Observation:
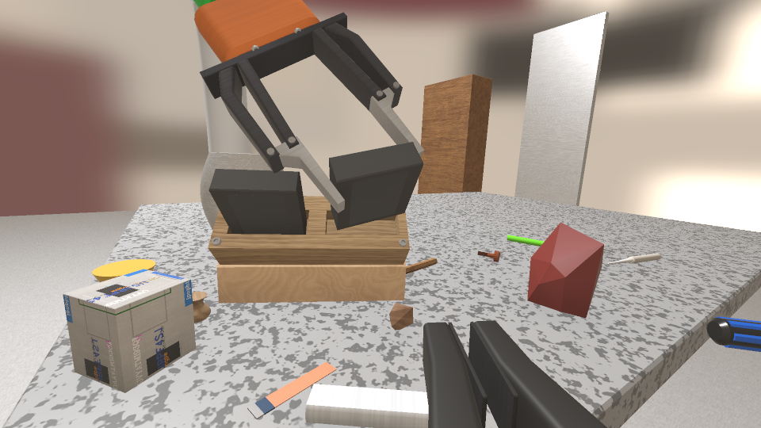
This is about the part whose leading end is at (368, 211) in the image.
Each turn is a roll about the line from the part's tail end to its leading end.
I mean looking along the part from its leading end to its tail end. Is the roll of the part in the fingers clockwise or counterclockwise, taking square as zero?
Counterclockwise
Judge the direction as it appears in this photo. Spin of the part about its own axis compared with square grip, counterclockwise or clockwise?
Clockwise
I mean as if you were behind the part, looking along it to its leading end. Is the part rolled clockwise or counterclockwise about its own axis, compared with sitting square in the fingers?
Clockwise
